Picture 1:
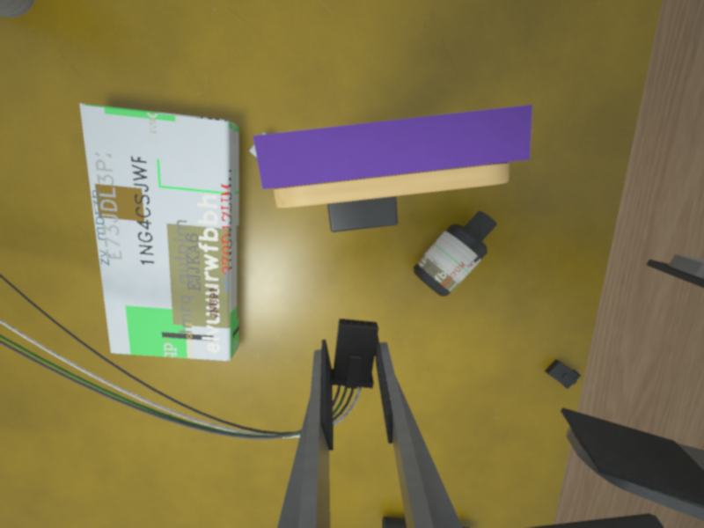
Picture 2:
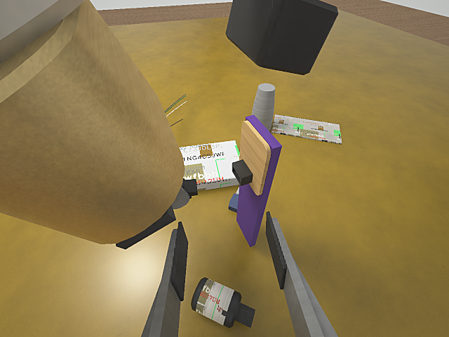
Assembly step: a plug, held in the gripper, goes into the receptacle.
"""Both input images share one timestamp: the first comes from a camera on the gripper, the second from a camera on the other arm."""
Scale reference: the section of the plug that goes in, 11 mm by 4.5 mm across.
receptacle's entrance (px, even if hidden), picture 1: (363, 226)
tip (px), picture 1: (358, 322)
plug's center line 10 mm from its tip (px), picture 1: (354, 355)
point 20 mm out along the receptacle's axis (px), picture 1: (370, 303)
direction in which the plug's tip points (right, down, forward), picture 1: [0.12, -0.97, -0.22]
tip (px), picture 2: (196, 186)
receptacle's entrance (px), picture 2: (236, 174)
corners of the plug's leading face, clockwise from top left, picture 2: (196, 178), (197, 191), (197, 195), (196, 182)
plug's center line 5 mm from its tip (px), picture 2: (189, 187)
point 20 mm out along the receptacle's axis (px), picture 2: (208, 183)
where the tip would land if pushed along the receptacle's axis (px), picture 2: (233, 174)
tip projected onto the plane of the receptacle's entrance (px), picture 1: (347, 225)
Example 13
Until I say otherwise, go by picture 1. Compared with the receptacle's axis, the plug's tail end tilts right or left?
left
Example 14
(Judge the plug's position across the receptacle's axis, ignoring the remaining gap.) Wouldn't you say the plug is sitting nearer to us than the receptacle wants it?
No
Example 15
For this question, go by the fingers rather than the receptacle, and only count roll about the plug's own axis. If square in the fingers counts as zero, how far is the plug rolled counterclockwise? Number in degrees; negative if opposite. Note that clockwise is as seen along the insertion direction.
-0.3
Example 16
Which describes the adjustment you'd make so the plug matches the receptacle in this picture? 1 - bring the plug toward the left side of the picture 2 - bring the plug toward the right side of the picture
2
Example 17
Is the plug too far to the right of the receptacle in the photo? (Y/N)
N
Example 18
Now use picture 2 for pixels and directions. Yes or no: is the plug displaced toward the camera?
No
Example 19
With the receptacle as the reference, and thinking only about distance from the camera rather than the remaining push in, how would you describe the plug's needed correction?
Closer to the camera
